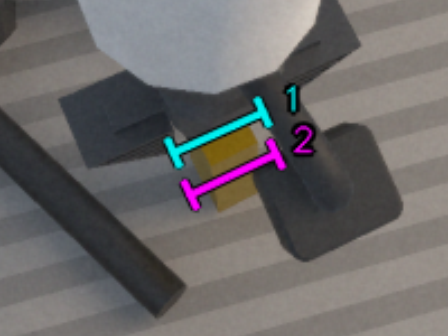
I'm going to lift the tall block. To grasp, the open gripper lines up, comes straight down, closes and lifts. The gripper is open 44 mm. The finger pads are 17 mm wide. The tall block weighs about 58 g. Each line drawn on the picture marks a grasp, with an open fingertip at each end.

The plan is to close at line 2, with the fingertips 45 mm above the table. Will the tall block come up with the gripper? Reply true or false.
true
